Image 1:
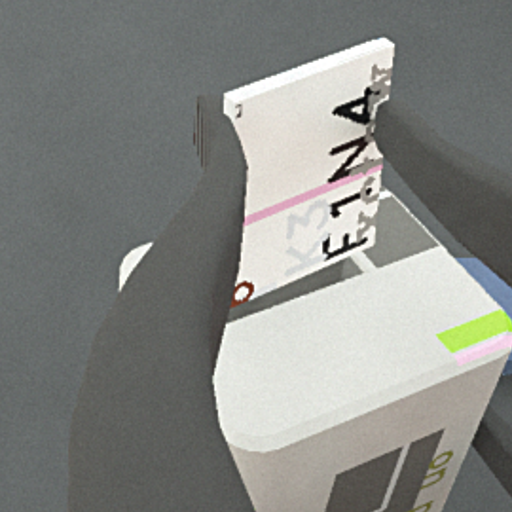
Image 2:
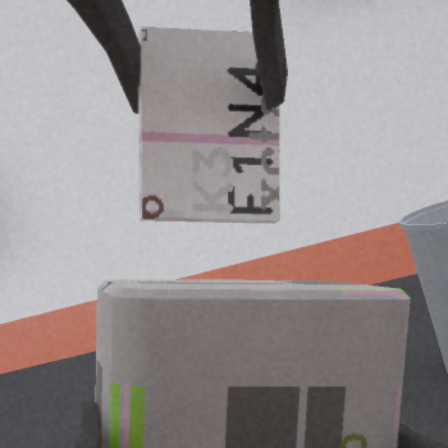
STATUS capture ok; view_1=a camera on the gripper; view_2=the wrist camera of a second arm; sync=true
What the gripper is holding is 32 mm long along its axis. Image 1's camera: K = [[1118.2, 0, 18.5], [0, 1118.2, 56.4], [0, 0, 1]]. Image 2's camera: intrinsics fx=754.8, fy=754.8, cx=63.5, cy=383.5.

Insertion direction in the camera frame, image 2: [-0.01, 0.98, 0.18]
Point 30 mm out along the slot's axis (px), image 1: [314, 135]

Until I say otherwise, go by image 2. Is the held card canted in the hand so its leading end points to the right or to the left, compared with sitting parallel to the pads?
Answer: Right
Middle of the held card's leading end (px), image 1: [299, 272]
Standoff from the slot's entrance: 10.7 mm
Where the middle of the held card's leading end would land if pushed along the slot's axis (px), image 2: [207, 284]
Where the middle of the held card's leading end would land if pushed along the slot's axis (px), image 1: [287, 323]

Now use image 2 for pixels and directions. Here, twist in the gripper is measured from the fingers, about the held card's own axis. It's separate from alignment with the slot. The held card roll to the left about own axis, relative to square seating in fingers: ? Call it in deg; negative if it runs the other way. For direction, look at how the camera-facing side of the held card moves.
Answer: -30
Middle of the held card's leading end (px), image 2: [209, 221]

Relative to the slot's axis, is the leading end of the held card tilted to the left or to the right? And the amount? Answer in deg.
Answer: 3 deg right

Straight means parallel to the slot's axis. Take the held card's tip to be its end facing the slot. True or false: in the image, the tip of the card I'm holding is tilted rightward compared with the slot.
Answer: True
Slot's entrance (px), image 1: [281, 287]
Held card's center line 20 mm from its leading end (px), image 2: [209, 103]

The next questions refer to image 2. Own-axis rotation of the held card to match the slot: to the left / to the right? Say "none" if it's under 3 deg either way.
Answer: Left

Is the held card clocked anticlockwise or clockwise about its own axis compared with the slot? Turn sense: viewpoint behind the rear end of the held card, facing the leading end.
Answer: Anticlockwise

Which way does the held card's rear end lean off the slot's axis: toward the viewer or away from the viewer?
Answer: Away

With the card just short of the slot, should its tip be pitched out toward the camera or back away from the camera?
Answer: Back away from the camera

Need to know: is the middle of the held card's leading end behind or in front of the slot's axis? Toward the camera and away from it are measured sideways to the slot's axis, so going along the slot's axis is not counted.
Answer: In front

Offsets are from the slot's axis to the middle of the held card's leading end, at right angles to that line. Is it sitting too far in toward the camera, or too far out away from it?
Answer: Too far in toward the camera
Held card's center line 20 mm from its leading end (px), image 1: [306, 149]
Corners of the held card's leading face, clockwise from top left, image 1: [220, 300], [363, 237], [373, 246], [230, 309]
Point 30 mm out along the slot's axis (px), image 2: [222, 108]
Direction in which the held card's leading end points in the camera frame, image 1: [0.08, 0.87, 0.49]
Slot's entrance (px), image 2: [214, 283]
